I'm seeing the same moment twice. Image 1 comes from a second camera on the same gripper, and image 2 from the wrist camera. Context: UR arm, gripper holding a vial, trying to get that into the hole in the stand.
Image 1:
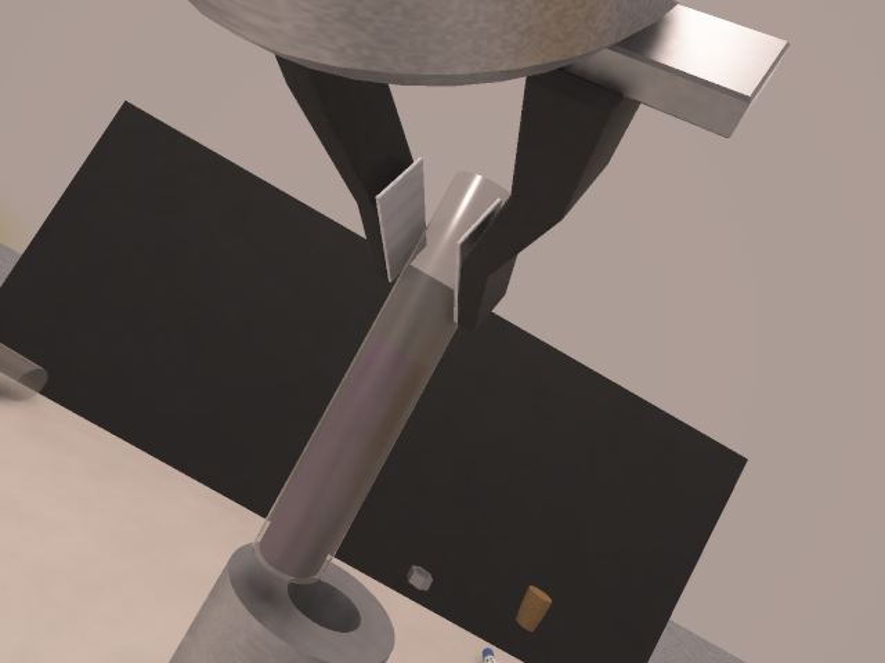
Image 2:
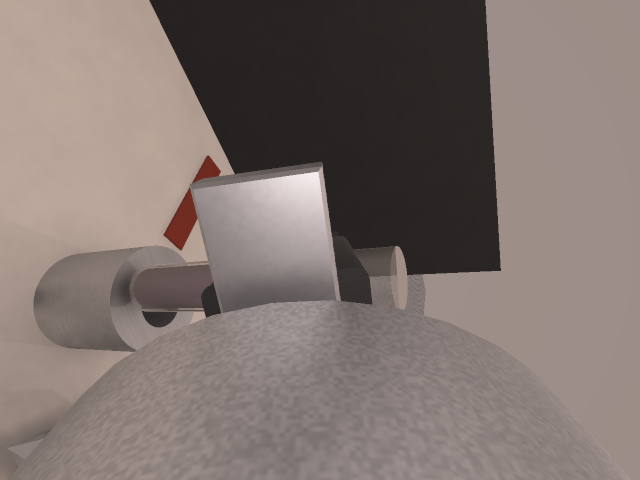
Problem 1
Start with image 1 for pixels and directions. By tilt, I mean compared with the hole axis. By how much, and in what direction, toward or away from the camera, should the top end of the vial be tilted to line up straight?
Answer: 1.9° away from the camera
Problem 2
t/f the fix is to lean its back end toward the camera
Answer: false
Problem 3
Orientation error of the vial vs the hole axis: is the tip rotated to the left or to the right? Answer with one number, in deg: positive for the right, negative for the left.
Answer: 1.3
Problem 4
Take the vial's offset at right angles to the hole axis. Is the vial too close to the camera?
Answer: Yes.
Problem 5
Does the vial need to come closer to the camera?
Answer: No.
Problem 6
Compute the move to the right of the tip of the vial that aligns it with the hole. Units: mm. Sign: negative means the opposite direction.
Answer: 16
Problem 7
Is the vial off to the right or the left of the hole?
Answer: It's off to the left.
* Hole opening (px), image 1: (324, 603)
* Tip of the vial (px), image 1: (287, 561)
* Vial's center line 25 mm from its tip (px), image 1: (328, 486)
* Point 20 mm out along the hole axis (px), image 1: (357, 544)
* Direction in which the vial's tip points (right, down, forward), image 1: [-0.47, 0.88, -0.06]
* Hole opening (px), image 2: (161, 303)
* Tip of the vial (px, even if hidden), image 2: (148, 288)
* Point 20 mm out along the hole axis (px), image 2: (189, 303)
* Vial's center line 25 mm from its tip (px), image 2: (185, 286)
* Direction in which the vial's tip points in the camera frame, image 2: [-0.90, 0.08, 0.44]
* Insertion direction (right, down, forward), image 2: [-0.91, 0.08, 0.40]
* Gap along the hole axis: 8 mm
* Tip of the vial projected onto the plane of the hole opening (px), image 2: (138, 288)
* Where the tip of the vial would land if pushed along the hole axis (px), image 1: (273, 584)
